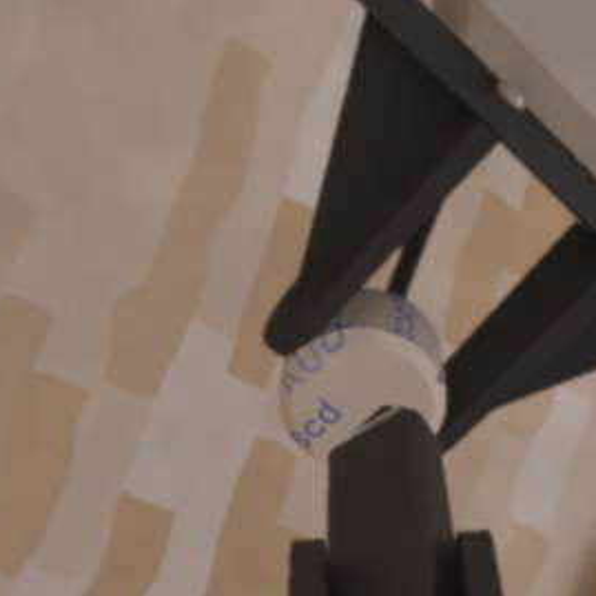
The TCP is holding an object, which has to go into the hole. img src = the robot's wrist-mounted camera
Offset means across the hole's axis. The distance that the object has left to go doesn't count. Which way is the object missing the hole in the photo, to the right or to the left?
It's missing it to the right.
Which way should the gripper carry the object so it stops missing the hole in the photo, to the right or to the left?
It should carry it to the left.
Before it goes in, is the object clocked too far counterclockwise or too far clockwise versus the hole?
clockwise
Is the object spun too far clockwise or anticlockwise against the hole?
clockwise
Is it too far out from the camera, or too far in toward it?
Too far in toward the camera, 15.4 mm.
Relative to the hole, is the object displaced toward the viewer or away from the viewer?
Toward the viewer
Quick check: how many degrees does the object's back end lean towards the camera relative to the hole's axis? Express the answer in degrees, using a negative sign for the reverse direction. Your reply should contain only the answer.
3
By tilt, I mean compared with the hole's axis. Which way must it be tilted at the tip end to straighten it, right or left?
right
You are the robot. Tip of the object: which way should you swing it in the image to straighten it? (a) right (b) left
a
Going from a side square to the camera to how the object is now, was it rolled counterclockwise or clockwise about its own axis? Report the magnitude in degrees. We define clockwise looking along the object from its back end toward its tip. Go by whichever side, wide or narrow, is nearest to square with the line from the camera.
29° counterclockwise
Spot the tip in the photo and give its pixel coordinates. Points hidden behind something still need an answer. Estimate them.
[382, 422]
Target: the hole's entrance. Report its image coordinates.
[374, 424]
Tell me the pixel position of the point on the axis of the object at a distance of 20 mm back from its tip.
[387, 505]
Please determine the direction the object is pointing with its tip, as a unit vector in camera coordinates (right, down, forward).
[-0.05, -0.52, 0.86]
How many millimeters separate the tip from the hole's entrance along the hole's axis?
24.0 mm
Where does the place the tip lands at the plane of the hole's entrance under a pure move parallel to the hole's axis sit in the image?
[382, 338]
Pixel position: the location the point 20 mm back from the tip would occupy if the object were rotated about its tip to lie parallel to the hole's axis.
[381, 511]
